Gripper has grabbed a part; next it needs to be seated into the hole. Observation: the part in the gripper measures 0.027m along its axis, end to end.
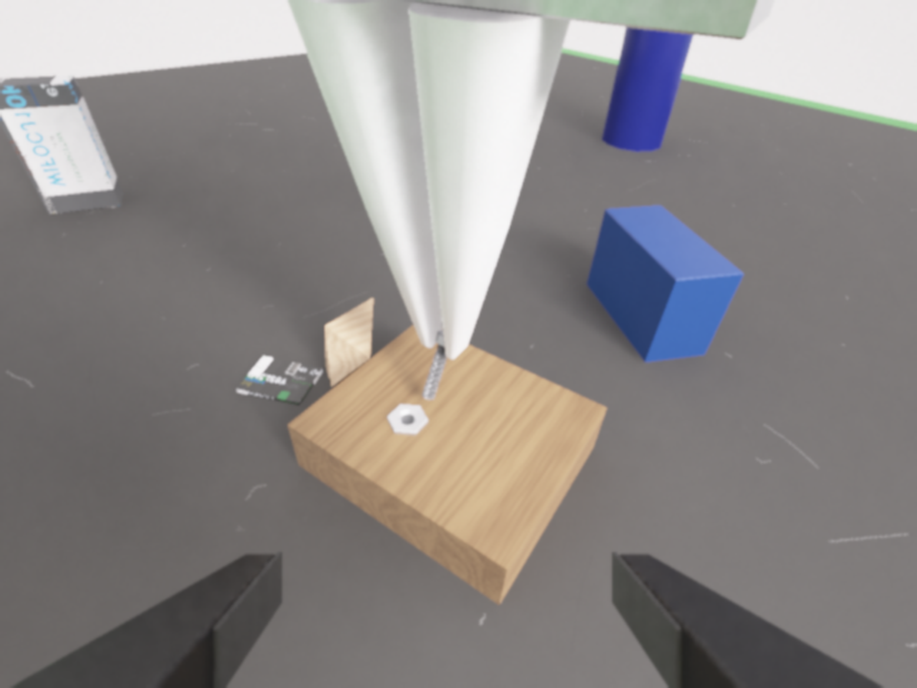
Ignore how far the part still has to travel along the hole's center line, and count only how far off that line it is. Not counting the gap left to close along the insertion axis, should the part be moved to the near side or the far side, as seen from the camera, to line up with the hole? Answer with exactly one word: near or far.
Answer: near
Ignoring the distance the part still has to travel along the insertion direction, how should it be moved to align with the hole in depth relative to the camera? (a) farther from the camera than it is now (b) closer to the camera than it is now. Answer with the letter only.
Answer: b
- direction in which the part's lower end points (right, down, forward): [-0.29, 0.89, 0.34]
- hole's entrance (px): (407, 417)
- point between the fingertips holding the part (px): (444, 346)
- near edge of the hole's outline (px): (407, 423)
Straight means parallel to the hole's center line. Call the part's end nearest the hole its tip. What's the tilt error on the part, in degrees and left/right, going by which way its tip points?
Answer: 16° left
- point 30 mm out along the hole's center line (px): (405, 357)
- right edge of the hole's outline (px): (415, 417)
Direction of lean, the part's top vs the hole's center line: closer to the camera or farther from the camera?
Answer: farther
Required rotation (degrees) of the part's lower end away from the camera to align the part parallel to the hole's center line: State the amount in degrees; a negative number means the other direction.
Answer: 19
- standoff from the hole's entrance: 2.7 mm
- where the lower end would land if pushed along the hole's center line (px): (428, 401)
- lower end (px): (428, 396)
